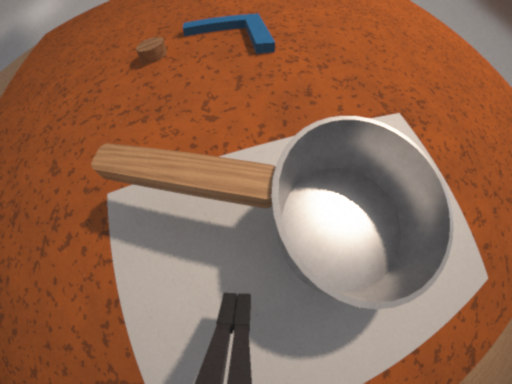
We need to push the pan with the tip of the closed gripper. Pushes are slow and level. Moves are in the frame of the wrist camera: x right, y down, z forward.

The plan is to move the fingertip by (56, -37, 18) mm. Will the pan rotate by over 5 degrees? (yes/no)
no

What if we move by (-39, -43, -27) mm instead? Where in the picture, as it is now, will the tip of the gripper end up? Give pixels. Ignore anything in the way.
(146, 233)

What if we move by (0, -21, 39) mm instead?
(241, 248)
